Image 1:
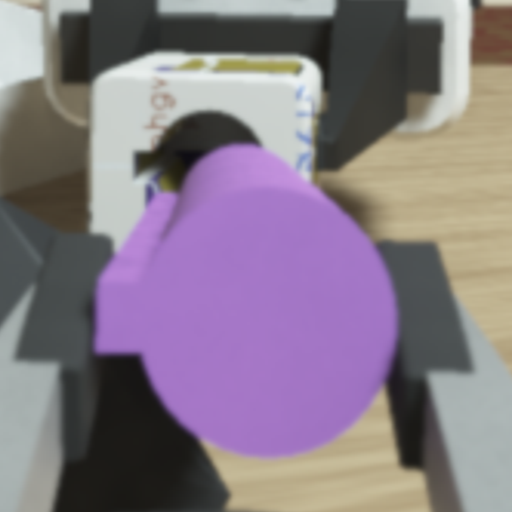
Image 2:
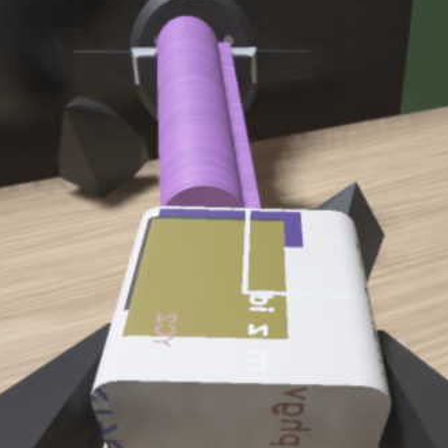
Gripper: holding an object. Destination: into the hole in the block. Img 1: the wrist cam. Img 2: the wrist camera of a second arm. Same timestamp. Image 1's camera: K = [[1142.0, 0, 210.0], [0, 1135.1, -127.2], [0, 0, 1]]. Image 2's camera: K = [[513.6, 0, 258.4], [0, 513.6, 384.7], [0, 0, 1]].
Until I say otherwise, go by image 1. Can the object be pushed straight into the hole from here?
Not yet. Tilt the object's back end 7.6° to the left and 6.5° toward the bottom of the picture, pivoting on its tip. Shift the object 10.9 mm to the left and 2.8 mm toward the top of the picture. Then guide it straight in.

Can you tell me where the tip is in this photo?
(243, 212)

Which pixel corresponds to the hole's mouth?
(209, 169)

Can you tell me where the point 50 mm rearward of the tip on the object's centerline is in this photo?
(250, 245)

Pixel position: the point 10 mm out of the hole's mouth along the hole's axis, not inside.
(202, 177)

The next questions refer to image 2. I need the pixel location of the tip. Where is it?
(204, 223)

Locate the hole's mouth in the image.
(237, 280)

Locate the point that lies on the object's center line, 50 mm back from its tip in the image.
(195, 130)

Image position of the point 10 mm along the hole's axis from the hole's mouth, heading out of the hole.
(238, 257)

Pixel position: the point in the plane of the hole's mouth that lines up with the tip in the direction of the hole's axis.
(195, 287)

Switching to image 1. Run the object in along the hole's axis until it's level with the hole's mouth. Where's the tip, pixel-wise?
(258, 183)
